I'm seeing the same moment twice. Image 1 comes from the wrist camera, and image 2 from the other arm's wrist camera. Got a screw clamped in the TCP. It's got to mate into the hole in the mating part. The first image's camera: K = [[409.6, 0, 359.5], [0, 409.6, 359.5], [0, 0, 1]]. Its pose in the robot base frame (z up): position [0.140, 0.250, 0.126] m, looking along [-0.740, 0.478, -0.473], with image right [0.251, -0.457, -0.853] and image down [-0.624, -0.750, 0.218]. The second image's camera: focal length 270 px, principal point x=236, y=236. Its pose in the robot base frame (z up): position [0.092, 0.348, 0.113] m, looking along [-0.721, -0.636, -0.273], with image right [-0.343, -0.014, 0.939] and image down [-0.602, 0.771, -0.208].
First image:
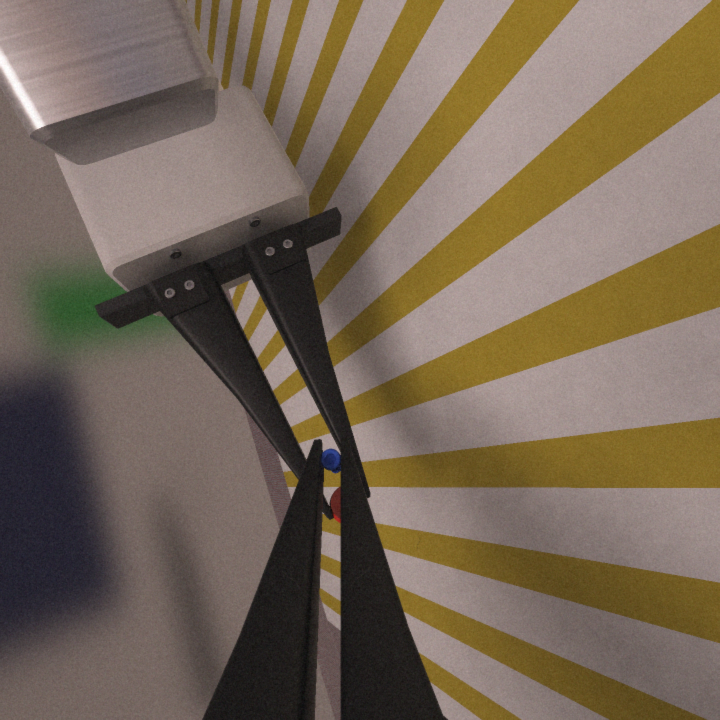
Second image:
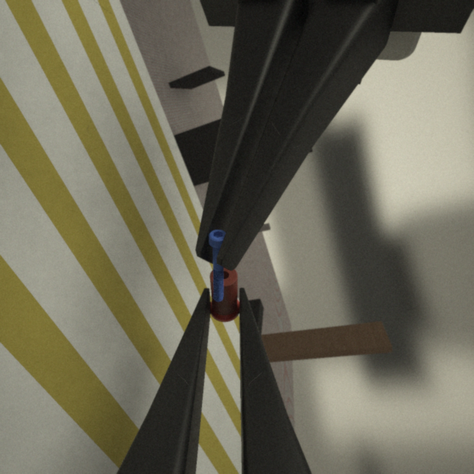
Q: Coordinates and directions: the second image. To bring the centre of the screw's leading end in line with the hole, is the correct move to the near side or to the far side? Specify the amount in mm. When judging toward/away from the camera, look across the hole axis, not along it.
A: 12.6 mm to the far side
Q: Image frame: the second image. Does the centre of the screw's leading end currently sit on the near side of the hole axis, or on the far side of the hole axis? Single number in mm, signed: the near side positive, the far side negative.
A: 12.6
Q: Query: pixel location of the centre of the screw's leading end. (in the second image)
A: x=218, y=298
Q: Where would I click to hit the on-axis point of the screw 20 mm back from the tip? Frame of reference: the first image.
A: x=332, y=463
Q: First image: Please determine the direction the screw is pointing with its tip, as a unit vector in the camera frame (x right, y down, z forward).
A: [-0.01, 0.33, 0.94]
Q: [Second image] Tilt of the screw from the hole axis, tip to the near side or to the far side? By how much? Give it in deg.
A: 1° to the near side
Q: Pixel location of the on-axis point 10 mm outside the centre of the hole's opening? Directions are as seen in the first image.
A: x=347, y=501
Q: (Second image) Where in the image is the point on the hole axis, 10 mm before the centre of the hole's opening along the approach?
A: x=223, y=259
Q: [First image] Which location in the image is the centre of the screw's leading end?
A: x=335, y=468
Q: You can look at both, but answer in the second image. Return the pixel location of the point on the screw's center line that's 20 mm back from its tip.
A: x=218, y=262
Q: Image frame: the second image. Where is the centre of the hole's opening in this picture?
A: x=223, y=275
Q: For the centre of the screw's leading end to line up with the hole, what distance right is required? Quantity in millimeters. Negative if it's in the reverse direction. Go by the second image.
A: 2.7
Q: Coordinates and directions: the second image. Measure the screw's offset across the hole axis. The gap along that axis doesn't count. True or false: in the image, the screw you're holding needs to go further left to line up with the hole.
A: False
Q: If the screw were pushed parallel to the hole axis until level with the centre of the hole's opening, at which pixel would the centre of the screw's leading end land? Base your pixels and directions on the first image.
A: x=335, y=468
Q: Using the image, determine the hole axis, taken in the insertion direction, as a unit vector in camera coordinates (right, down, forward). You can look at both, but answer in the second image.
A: [0.00, 0.77, 0.64]
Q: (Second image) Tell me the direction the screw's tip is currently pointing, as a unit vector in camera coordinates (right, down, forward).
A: [-0.04, 0.78, 0.62]
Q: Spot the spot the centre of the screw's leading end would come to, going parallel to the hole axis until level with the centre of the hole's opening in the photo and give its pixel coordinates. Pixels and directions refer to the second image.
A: x=218, y=298
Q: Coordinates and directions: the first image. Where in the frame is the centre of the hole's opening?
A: x=347, y=502
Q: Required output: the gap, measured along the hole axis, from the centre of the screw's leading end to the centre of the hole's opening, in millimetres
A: 0.2
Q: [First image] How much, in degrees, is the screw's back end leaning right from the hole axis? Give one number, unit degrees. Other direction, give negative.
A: -1
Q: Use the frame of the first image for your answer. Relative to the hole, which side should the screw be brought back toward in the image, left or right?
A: Right
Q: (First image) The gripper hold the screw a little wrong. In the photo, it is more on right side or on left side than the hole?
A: Left side
